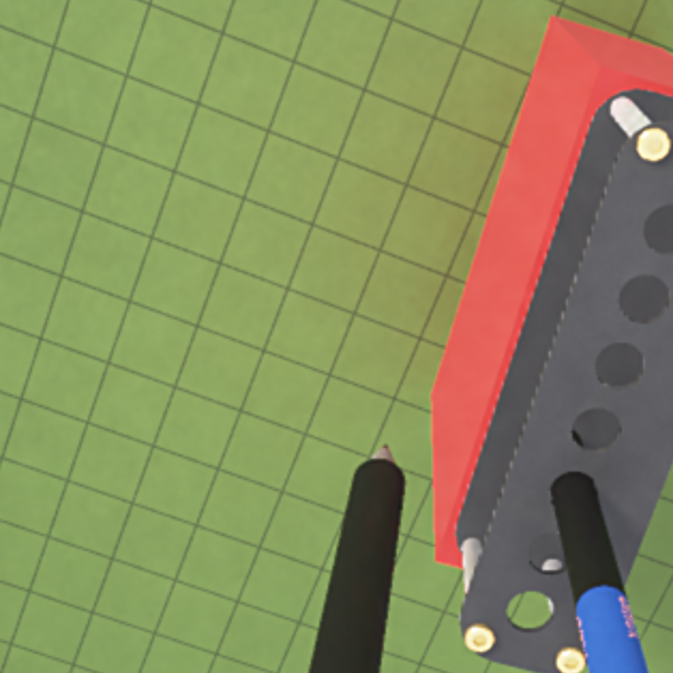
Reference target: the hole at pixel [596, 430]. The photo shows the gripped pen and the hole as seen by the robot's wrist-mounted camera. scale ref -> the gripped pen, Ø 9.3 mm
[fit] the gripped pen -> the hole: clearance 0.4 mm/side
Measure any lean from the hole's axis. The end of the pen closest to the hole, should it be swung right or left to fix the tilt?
It should be swung left.
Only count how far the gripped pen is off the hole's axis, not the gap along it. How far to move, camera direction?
14 mm away from the camera.
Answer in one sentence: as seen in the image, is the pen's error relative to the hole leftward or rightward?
Its error is leftward.
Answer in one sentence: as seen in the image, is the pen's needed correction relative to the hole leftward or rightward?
Its needed correction is rightward.
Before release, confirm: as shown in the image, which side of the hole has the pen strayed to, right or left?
Left
